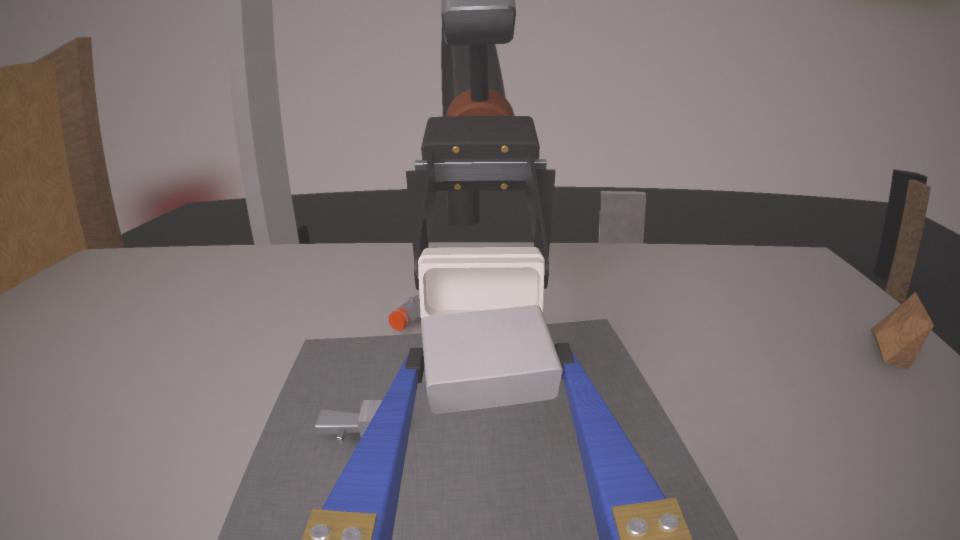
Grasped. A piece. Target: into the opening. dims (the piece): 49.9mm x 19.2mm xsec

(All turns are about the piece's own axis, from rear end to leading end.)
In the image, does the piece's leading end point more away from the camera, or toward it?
away
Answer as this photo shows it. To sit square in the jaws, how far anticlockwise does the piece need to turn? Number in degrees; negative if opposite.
2
